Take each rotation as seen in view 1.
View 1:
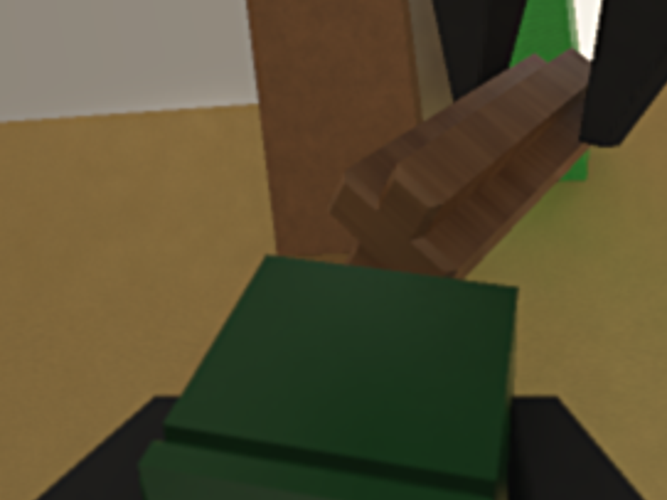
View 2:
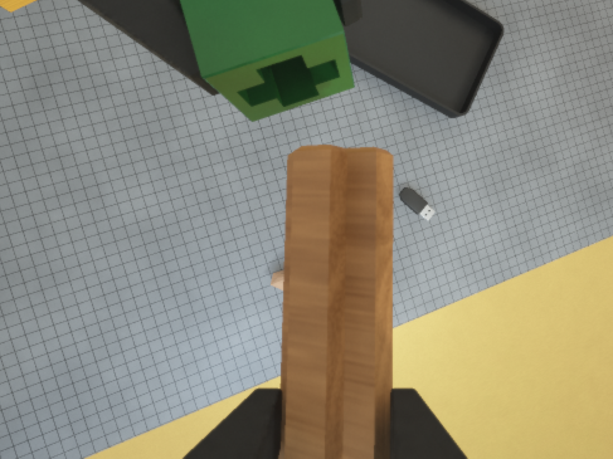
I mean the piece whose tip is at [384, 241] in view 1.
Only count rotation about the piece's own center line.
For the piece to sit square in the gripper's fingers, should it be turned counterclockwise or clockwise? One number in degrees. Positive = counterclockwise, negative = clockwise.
25

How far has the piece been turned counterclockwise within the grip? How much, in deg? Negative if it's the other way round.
-25
